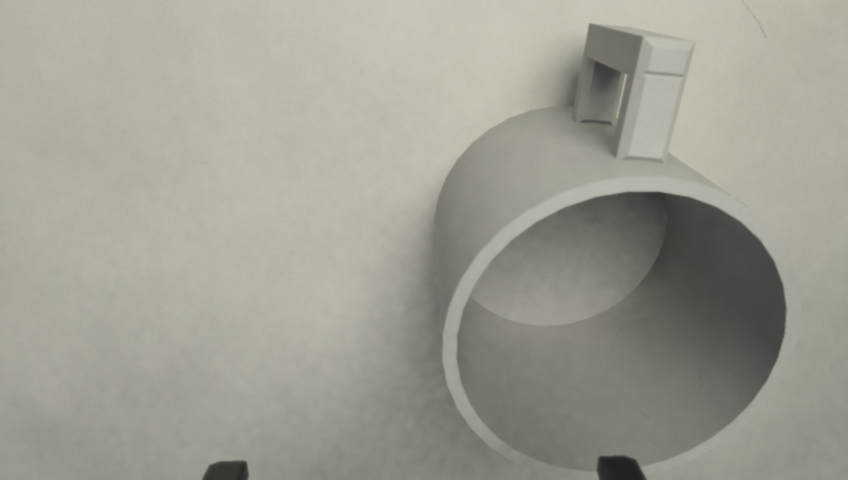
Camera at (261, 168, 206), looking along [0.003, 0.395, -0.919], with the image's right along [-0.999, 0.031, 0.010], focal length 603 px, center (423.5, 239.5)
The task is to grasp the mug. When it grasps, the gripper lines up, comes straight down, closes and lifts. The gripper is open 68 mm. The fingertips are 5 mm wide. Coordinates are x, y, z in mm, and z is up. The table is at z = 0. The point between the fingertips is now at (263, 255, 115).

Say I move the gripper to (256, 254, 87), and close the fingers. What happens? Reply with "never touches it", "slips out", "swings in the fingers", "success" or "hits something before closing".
never touches it

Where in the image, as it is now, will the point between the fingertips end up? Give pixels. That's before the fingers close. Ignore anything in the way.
(451, 375)

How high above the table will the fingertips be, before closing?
87 mm
